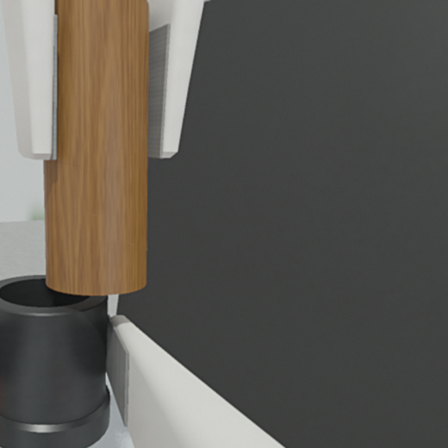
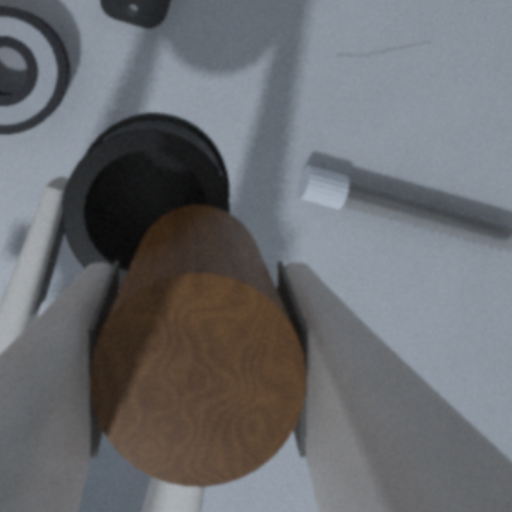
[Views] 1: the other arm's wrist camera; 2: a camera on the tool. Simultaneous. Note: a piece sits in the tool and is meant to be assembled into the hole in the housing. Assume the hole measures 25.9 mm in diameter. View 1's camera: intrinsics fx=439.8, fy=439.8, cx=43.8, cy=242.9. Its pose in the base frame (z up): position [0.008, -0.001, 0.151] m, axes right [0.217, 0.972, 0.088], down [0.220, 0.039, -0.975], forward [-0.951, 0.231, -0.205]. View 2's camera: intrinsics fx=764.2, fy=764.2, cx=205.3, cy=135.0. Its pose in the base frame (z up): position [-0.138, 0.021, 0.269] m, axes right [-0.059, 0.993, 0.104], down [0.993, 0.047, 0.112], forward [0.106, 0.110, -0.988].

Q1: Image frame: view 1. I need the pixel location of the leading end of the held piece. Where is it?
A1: x=95, y=281
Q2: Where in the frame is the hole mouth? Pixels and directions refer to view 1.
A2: x=44, y=291
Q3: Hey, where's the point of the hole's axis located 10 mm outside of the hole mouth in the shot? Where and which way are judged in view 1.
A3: x=44, y=256
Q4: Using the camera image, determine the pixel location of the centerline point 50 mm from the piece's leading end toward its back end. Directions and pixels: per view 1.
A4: x=94, y=79
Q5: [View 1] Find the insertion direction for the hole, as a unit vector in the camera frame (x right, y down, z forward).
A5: [0.00, 0.98, 0.20]
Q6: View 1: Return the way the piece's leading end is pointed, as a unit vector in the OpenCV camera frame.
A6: [0.03, 0.99, 0.16]
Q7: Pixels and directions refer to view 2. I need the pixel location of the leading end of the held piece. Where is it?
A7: x=198, y=267
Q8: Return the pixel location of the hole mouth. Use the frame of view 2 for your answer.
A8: x=146, y=213
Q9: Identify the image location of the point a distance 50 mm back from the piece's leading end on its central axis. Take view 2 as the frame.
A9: x=198, y=342
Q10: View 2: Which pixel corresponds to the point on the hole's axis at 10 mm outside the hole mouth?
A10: x=143, y=222
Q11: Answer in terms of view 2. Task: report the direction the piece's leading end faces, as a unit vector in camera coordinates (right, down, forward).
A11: [-0.01, -0.03, 1.00]
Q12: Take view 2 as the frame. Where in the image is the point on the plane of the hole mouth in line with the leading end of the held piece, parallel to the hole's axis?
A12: x=198, y=261
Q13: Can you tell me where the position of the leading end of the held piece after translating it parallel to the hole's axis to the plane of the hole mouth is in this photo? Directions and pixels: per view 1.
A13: x=95, y=299
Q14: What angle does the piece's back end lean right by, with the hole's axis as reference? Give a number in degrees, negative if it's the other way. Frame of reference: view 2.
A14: -1
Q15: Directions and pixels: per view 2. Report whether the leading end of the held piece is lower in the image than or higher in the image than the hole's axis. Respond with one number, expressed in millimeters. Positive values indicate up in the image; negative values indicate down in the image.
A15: -10.4
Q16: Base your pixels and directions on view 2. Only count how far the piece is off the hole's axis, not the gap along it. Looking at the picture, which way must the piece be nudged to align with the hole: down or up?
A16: Up
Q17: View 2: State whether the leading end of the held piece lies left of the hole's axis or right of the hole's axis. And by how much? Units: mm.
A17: right, 10.8 mm
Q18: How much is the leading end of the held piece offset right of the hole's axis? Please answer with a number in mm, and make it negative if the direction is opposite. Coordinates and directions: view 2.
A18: 10.8
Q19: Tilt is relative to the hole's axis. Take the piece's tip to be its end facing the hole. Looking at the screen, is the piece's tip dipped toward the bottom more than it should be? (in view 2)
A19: Yes
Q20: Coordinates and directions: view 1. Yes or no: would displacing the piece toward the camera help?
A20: No
